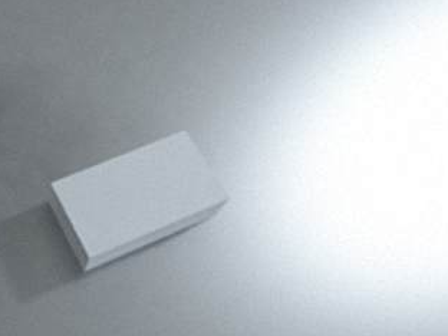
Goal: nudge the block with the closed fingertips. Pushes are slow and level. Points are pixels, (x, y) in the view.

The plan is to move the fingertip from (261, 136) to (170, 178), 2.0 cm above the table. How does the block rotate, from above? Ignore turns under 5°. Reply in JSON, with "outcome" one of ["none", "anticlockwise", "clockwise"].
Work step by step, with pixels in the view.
In the view, it goes mostly left.
The center of mass is at (135, 199). Projected to the push's height, it's at (138, 193).
The push's line passes through the center of mass.
Pushing left, through the center of mass, slides it with almost no turn.
Answer: {"outcome": "none"}
